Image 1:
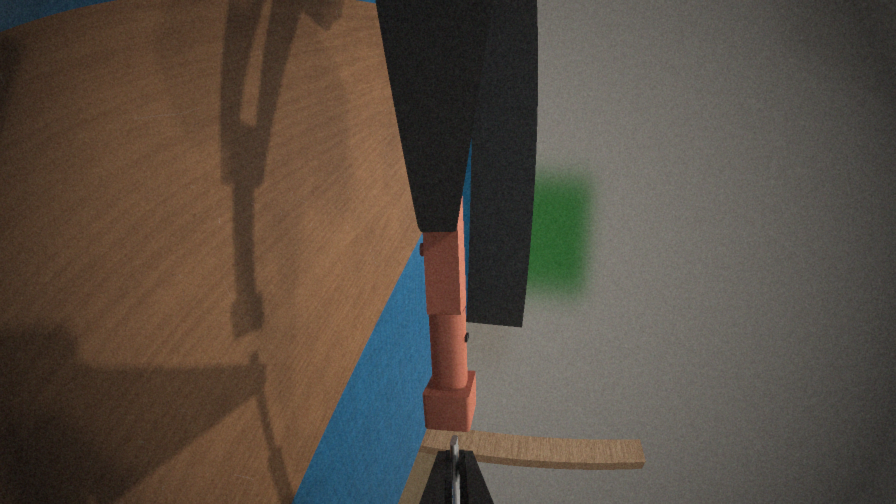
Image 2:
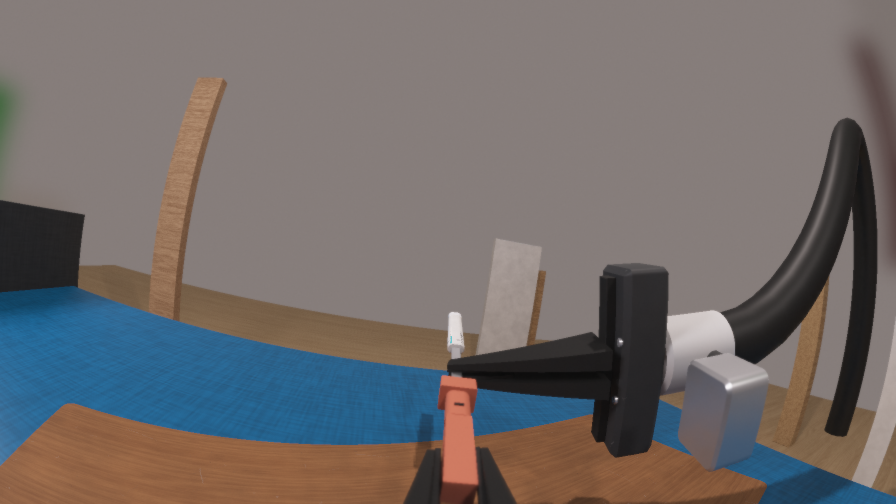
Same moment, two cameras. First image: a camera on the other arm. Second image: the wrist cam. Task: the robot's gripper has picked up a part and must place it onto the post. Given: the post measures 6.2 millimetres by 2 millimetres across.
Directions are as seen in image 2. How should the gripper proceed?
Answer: It's lined up and straight, so slide it straight on.

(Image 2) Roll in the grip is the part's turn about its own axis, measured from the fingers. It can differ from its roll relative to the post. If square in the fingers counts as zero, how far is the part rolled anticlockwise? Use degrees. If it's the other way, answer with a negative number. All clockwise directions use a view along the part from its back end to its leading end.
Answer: -10
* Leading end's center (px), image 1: (452, 415)
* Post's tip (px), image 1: (453, 440)
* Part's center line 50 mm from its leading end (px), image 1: (445, 259)
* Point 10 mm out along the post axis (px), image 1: (452, 416)
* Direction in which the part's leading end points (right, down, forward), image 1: [0.04, 0.99, 0.11]
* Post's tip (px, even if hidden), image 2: (456, 380)
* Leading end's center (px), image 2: (457, 388)
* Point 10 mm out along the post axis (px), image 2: (457, 388)
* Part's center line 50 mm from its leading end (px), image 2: (457, 442)
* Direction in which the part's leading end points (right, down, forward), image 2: [0.02, -0.04, 1.00]
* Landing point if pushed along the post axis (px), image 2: (456, 380)
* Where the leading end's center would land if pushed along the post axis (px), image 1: (453, 440)
